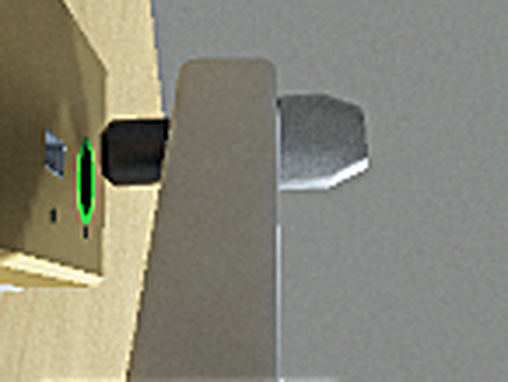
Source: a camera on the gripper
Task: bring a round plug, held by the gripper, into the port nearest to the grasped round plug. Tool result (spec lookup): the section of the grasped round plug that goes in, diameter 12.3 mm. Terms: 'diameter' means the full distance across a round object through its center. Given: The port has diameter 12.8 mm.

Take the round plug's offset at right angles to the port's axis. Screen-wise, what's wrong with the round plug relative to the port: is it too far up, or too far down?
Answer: It's too far up on the screen.
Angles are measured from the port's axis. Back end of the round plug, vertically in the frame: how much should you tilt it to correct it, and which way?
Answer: 2°, down
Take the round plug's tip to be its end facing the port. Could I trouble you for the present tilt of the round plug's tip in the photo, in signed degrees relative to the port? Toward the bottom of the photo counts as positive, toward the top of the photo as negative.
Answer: +2°
